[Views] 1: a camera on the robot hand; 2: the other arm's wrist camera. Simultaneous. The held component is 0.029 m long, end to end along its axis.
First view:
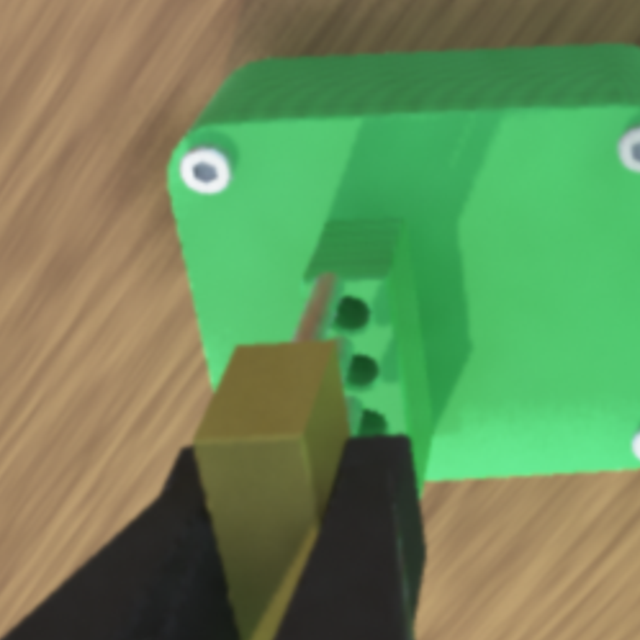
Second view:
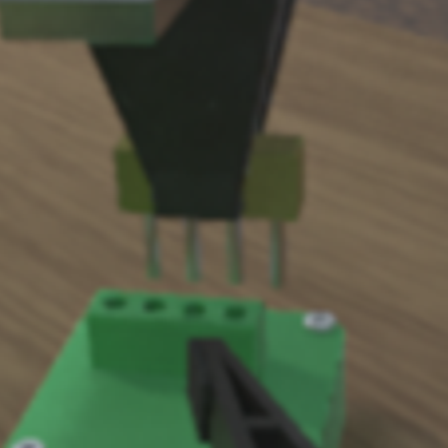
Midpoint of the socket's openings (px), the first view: (362, 400)
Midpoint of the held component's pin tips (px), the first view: (344, 377)
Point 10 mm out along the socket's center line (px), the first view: (345, 460)
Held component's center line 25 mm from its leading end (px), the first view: (288, 556)
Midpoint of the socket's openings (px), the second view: (174, 306)
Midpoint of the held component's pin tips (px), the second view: (215, 280)
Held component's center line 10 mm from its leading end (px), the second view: (213, 233)
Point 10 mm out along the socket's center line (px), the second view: (170, 261)
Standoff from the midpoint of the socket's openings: 7 mm
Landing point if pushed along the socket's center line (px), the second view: (217, 310)
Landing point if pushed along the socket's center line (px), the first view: (356, 339)

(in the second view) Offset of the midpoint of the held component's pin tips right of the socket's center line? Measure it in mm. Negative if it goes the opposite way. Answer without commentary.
+8

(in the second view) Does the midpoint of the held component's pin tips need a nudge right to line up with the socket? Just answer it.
No

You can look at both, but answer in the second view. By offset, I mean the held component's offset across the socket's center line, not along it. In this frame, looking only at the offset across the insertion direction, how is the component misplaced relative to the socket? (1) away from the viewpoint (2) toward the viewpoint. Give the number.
2

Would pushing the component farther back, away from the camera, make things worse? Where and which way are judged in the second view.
No

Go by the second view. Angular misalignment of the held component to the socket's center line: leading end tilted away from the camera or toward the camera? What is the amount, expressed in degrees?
0.0°

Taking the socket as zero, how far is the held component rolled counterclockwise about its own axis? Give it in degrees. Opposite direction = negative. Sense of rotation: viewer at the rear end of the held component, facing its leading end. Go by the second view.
0.0
